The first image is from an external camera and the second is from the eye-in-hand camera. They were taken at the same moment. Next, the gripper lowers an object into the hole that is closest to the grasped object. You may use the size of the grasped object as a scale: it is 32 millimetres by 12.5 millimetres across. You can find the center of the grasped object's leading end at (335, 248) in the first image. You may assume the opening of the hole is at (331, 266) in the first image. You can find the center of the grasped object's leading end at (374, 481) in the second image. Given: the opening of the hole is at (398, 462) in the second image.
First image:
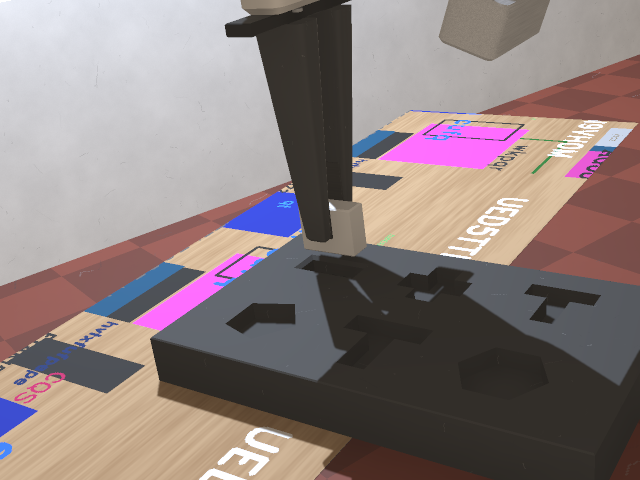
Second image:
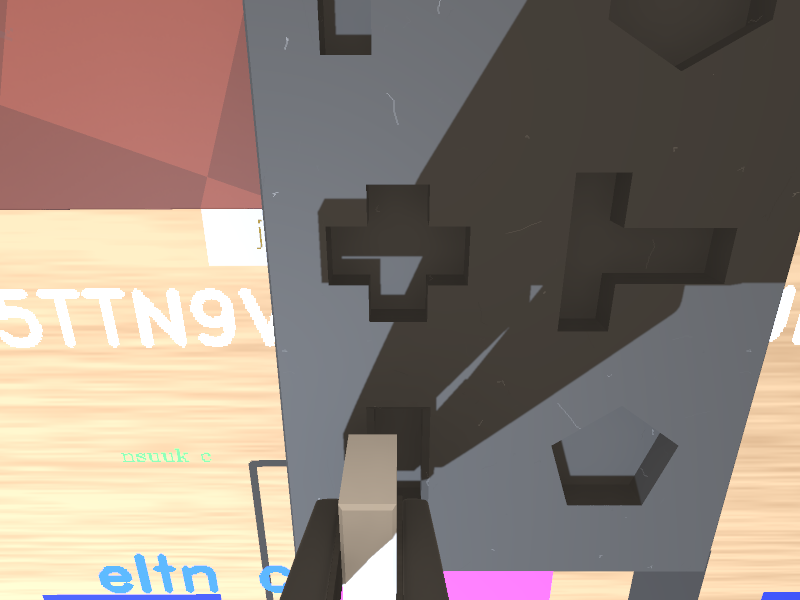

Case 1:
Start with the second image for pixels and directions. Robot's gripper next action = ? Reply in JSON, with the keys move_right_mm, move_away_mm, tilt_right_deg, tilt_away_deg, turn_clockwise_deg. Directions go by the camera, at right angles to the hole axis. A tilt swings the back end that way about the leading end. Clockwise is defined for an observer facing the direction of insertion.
{"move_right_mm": 6.6, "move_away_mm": -0.9, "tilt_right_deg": 0, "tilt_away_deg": -1, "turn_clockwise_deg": 0}
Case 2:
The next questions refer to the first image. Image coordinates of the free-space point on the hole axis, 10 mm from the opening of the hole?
(329, 249)
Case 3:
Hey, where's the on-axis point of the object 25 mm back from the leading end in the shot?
(329, 205)
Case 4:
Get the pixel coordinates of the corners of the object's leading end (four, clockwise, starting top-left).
(306, 249), (317, 241), (364, 248), (354, 256)
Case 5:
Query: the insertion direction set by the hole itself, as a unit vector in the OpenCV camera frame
[0.12, 0.91, 0.40]
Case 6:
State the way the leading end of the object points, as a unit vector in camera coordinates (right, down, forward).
[0.13, 0.91, 0.39]
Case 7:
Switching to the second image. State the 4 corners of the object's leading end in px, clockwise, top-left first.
(352, 435), (393, 435), (394, 524), (356, 524)
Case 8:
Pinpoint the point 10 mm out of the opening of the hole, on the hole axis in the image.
(398, 487)
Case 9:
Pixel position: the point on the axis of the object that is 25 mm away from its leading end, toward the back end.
(369, 558)
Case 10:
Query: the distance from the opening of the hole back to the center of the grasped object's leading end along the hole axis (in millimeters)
7.1 mm
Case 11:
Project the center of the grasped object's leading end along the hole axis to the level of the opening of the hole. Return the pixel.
(375, 464)
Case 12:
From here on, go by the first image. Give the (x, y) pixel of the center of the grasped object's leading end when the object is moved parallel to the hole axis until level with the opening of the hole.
(336, 260)
